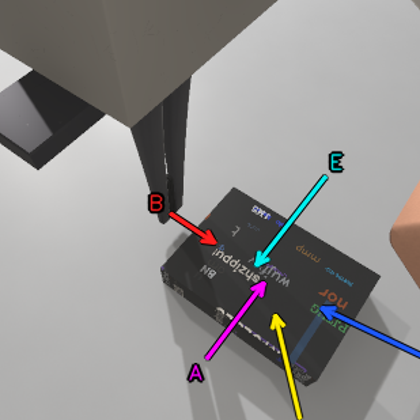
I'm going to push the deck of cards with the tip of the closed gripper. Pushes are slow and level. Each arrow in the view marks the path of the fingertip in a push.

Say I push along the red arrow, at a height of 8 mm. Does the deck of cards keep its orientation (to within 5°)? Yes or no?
Yes

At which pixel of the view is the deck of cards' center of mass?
(267, 279)

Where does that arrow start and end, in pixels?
From (171, 213) to (214, 242)
